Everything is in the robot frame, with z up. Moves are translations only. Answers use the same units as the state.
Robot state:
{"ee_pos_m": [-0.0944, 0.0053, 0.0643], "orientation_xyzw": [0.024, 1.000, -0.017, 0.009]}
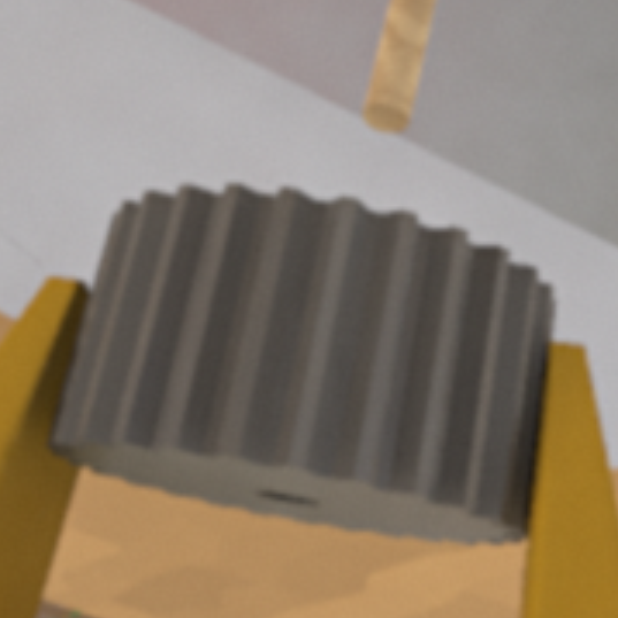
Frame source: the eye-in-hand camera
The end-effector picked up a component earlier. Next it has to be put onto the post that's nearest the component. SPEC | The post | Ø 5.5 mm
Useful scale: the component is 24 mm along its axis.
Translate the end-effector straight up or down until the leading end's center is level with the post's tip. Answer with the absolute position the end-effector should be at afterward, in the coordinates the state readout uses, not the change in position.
[-0.0944, 0.0053, 0.0444]
